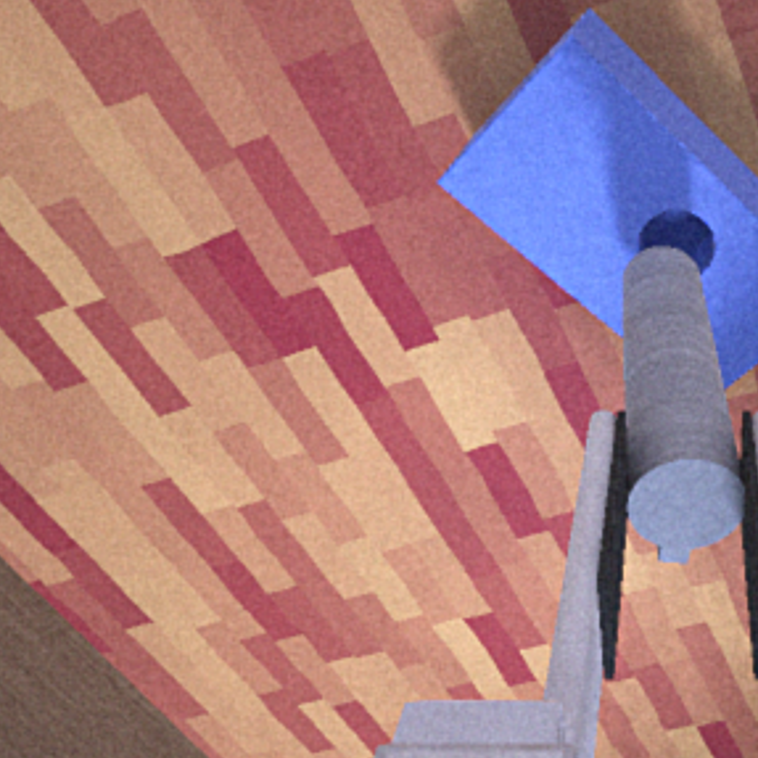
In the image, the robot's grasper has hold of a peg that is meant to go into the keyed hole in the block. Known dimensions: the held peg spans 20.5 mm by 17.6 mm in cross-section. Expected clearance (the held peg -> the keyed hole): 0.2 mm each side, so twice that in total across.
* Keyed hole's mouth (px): [676, 246]
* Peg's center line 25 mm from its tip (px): [668, 342]
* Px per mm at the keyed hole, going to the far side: 3.9
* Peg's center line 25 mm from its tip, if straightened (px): [658, 340]
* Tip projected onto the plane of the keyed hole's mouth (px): [662, 259]
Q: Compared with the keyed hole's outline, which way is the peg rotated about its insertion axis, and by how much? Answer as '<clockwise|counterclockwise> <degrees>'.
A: counterclockwise 34
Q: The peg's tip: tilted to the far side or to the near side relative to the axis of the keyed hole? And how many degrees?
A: Near side, 1°
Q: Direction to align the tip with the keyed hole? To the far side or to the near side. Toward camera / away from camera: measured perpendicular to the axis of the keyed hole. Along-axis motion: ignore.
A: Near side
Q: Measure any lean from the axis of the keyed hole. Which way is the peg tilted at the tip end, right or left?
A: Left
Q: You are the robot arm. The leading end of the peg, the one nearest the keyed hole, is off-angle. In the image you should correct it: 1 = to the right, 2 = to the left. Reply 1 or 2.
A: 1
